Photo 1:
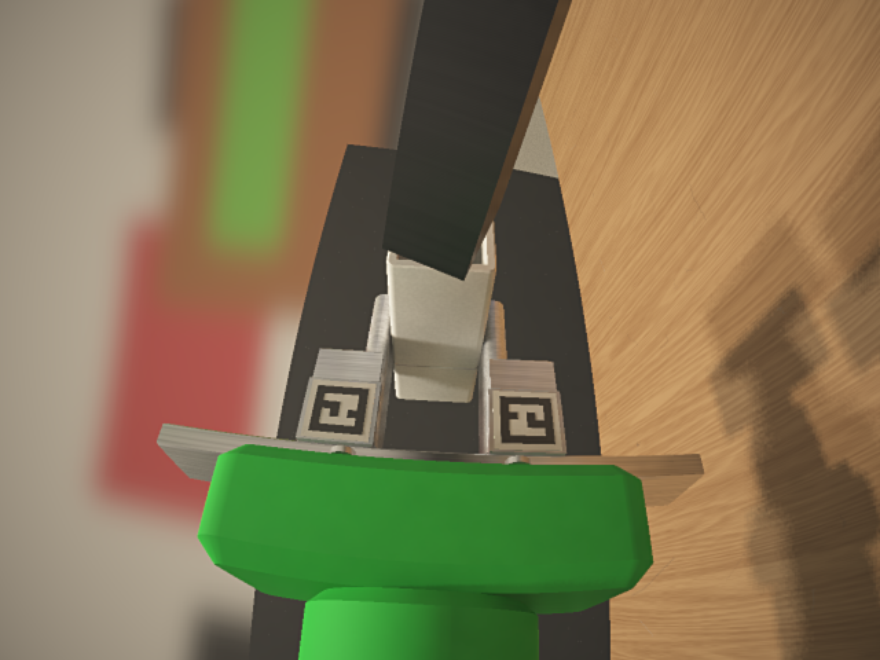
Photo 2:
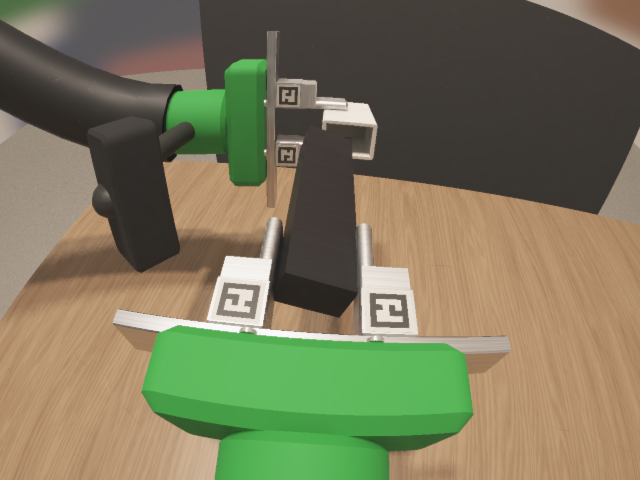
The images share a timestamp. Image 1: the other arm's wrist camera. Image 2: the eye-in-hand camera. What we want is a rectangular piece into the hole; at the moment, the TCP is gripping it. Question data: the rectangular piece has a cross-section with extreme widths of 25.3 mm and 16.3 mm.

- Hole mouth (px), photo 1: (444, 220)
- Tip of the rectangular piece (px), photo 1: (445, 226)
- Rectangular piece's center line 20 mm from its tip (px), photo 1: (468, 141)
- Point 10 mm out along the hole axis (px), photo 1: (446, 185)
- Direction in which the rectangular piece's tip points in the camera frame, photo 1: [-0.19, 0.59, 0.78]
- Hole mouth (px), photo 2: (348, 140)
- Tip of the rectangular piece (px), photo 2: (325, 144)
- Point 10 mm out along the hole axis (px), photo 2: (349, 145)
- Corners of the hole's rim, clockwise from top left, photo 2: (326, 123), (373, 127), (369, 156), (324, 152)
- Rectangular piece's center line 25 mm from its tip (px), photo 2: (323, 166)
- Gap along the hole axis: 0.0094 m
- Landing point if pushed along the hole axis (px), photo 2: (325, 139)
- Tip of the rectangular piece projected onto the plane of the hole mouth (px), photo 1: (443, 259)

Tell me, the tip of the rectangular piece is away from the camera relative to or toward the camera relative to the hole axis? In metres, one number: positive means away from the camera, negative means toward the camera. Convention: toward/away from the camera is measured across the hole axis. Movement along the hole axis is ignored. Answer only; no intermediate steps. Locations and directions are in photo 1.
-0.0136

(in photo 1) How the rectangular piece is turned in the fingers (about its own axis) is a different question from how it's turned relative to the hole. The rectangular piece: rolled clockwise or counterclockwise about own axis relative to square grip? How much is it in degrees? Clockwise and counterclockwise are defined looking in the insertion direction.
18° clockwise

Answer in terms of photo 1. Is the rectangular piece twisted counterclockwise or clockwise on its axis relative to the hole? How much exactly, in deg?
18° clockwise

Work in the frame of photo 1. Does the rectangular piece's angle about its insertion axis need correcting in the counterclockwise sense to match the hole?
Yes.

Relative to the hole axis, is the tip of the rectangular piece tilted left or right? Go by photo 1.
Left

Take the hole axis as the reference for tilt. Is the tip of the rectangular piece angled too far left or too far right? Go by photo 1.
Too far left

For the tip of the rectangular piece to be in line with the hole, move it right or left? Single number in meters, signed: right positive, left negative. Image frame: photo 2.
0.0136
